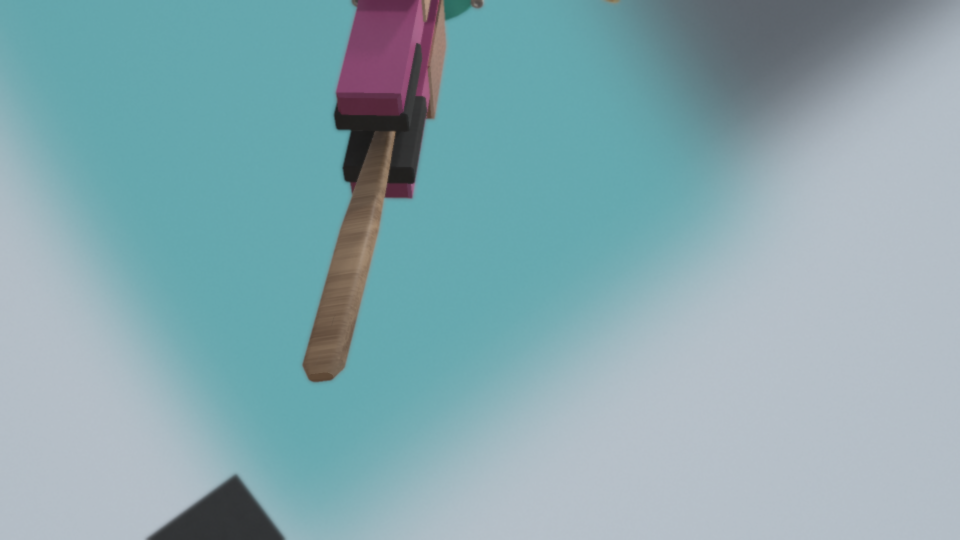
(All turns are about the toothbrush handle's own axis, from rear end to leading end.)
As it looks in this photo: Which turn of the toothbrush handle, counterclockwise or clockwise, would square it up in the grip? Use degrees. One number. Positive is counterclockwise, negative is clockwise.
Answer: -16

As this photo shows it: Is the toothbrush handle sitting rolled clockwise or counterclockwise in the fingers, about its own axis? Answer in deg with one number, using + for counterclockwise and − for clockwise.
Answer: 16
